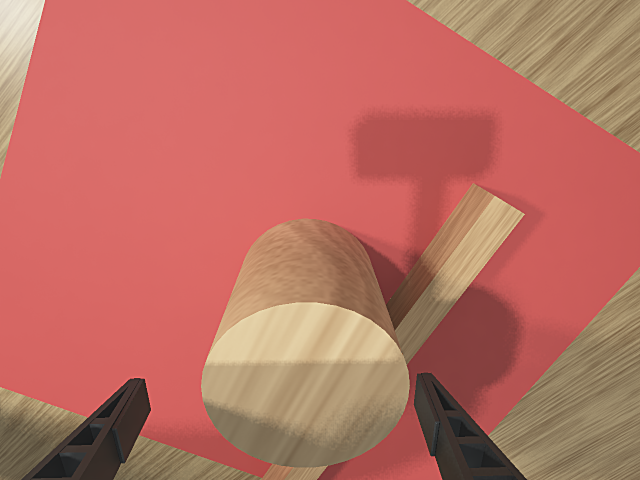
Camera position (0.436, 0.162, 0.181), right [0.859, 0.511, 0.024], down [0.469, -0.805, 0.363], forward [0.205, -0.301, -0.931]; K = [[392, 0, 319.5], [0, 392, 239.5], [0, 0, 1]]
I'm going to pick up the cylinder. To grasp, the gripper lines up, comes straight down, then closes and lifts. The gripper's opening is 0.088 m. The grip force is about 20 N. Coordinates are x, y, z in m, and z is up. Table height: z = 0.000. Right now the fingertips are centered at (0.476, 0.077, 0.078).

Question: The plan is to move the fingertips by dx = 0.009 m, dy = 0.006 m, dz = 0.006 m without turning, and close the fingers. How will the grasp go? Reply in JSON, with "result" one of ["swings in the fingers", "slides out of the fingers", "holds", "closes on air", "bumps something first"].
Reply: {"result": "closes on air"}

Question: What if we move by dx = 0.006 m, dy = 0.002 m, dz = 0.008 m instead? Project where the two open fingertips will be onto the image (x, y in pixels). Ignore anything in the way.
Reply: (159, 417) and (440, 411)

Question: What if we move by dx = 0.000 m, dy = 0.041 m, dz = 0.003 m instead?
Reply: (198, 304) and (498, 300)

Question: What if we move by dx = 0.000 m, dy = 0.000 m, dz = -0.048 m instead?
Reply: (189, 315) and (388, 312)

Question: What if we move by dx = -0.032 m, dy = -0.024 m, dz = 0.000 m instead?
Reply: (30, 406) and (297, 400)

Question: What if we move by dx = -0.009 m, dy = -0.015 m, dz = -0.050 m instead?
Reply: (159, 328) and (352, 325)

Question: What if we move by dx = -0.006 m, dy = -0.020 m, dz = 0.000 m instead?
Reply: (110, 427) and (368, 421)

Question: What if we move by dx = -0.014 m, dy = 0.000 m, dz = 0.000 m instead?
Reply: (106, 377) and (380, 372)
